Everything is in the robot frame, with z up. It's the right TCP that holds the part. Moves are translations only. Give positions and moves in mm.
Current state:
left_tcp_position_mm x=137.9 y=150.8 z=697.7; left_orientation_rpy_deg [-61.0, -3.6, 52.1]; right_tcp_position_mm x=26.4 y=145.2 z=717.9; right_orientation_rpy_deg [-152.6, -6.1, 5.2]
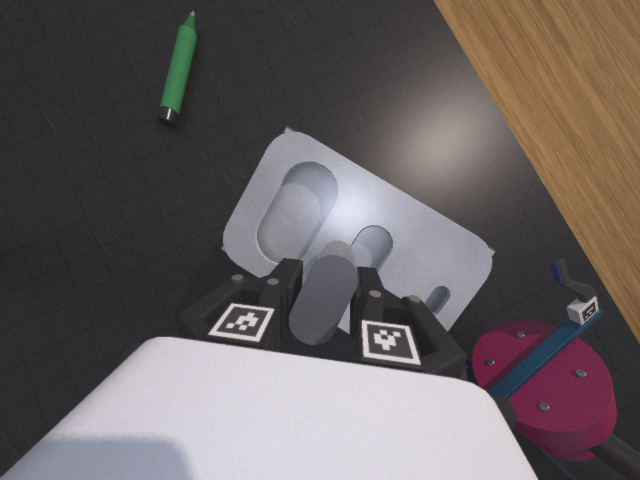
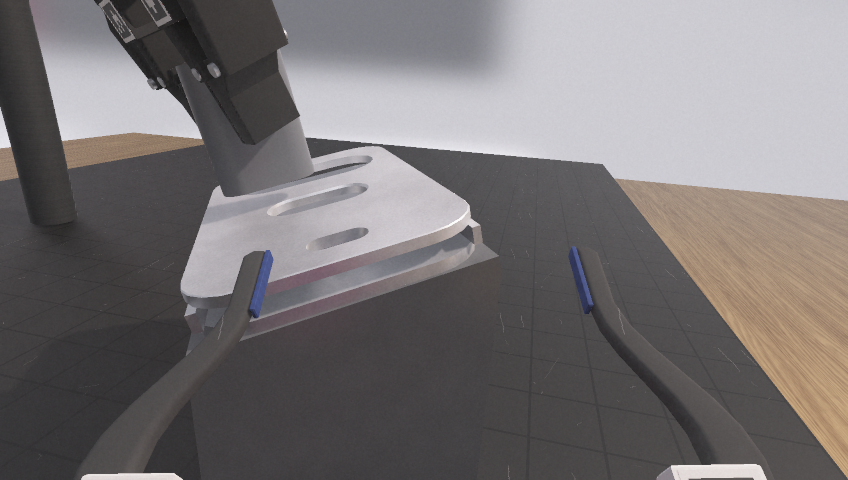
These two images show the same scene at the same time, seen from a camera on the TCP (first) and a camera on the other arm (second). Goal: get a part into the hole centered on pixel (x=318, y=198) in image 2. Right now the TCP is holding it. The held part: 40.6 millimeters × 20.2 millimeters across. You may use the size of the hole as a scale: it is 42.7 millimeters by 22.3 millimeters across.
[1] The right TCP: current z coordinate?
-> 717.9
